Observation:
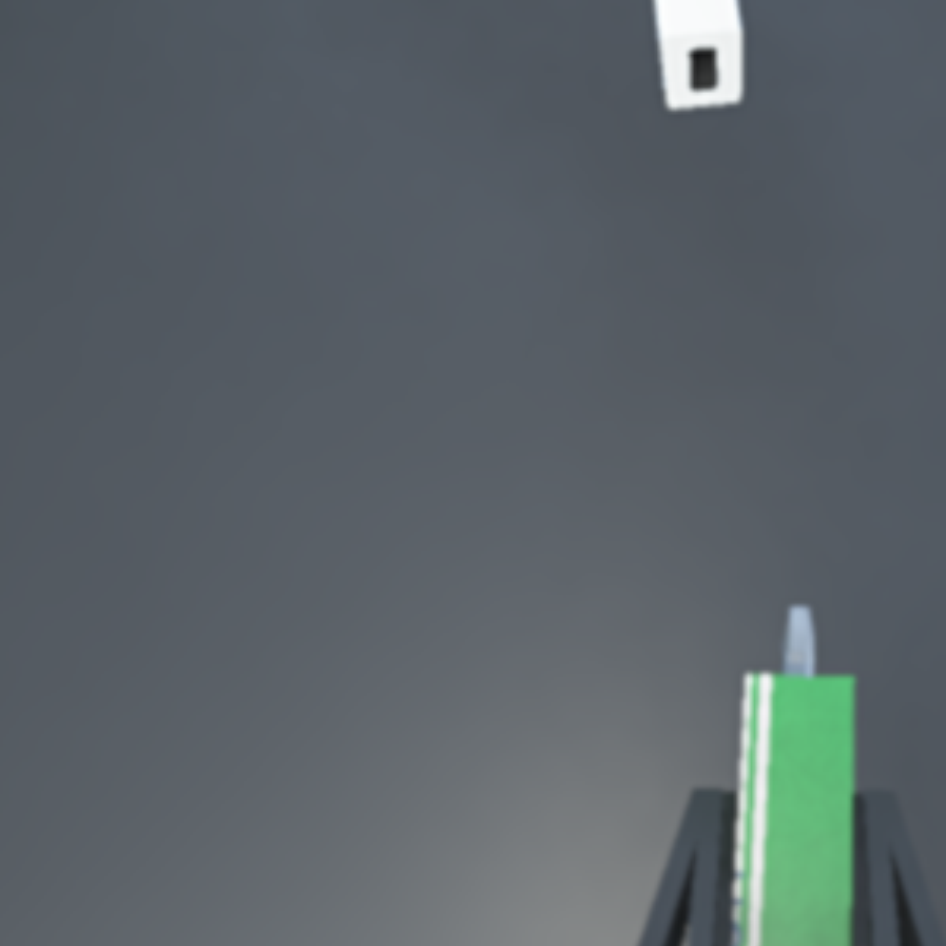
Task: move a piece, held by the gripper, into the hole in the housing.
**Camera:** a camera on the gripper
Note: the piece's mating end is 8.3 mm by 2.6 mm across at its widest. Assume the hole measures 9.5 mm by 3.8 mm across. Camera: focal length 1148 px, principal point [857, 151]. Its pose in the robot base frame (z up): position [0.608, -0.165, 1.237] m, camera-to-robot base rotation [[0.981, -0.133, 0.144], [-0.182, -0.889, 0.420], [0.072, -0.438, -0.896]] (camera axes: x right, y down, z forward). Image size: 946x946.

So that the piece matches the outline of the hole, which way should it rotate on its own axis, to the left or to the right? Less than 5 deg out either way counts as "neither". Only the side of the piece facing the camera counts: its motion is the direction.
neither

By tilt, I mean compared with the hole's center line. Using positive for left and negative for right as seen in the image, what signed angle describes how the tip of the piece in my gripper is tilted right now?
-12°

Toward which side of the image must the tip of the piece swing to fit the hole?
Left

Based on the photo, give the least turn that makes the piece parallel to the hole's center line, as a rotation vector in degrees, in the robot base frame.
[-6, 1, 11]

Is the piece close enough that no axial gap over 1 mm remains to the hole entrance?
no

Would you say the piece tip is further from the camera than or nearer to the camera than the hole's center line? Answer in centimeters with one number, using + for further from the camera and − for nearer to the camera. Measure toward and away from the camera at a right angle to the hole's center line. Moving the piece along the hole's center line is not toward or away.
+0.11

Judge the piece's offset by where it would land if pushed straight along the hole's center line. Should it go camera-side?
Yes.

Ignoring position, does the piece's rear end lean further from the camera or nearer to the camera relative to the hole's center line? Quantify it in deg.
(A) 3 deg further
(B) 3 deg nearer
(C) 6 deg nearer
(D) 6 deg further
D

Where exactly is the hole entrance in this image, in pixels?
[703, 69]

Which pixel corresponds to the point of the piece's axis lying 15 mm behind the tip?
[793, 789]

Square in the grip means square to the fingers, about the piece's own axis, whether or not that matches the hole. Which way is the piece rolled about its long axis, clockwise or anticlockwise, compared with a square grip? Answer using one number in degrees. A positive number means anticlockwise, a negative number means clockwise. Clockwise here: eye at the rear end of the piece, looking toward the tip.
0

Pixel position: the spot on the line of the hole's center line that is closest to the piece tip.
[784, 610]

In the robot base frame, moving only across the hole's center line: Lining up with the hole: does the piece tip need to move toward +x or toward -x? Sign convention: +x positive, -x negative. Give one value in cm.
-0.14

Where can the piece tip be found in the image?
[799, 609]

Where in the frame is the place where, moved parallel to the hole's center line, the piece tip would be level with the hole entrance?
[715, 73]

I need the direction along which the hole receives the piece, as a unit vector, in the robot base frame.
[0.00, 0.99, -0.11]

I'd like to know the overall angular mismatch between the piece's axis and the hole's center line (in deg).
13
